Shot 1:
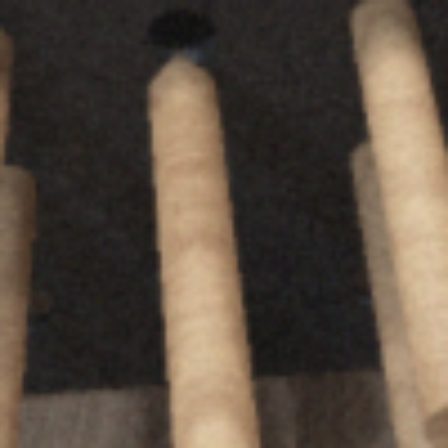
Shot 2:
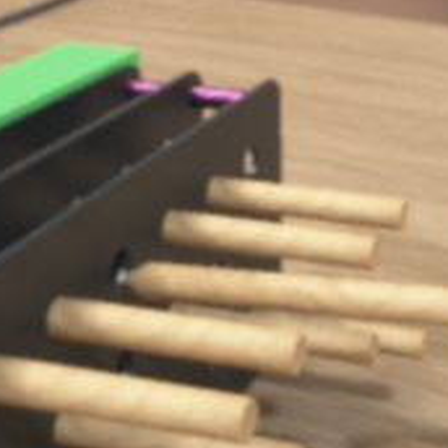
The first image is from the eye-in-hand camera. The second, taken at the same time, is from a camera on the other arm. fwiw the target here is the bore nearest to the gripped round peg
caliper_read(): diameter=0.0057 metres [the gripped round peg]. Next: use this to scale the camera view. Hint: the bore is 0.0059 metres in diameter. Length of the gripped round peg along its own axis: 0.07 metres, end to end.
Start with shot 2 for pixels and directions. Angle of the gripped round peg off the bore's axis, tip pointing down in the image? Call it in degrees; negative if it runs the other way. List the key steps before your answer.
Tip at (128, 279)
30 mm back along its center line: (306, 295)
If it were straight, that would be at (303, 304)
The difference has a component of 9.6 px up in the image
At about 6.57 px/mm, that's 9.6 / 6.57 = 1.5 mm
Its rear end leans asin(1.5 / 30) = 3° that way, so its tip points down in the image
=> 3
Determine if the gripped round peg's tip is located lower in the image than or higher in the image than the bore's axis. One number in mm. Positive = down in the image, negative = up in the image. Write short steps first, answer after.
Tip at (128, 279), bore at (121, 268)
Gap along the axis ≈ 1.4 mm
Pushed straight in, it lands at (120, 278)
Its miss has a component of 9.7 px down in the image
Scale that way ≈ 6.35 px/mm
Offset = 9.7 / 6.35 = 1.5 mm
=> 1.5
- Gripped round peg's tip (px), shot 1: (179, 63)
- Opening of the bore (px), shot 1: (182, 38)
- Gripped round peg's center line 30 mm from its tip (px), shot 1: (209, 368)
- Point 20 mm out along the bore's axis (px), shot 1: (190, 228)
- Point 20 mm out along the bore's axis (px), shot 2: (236, 284)
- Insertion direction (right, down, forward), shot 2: [-0.97, -0.09, 0.23]
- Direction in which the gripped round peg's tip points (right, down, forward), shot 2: [-0.98, -0.05, 0.20]
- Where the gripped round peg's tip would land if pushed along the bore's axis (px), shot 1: (179, 51)
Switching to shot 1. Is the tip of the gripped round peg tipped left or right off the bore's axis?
Left
